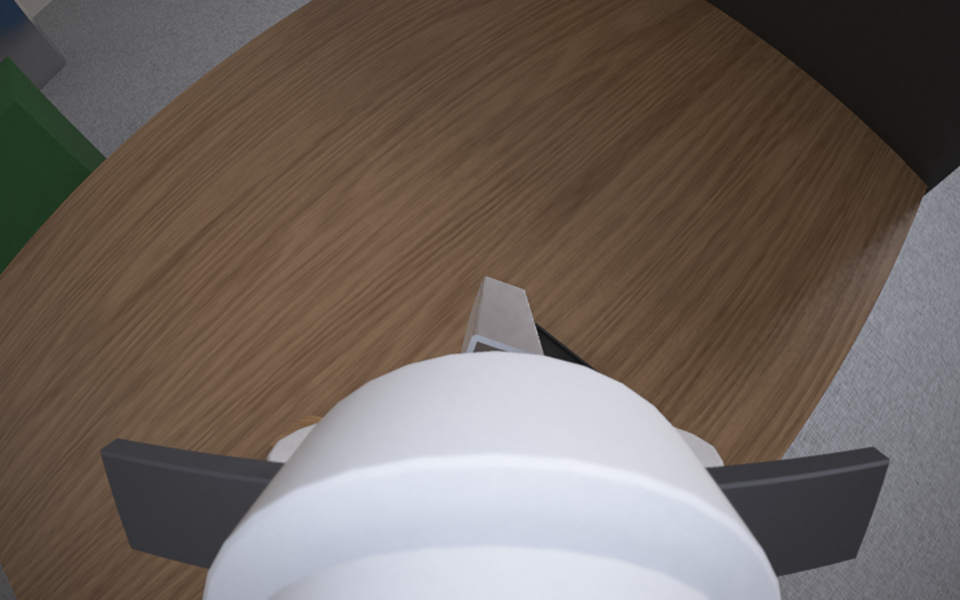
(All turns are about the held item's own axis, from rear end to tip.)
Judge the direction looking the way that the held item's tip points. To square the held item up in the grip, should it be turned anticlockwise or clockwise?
Anticlockwise
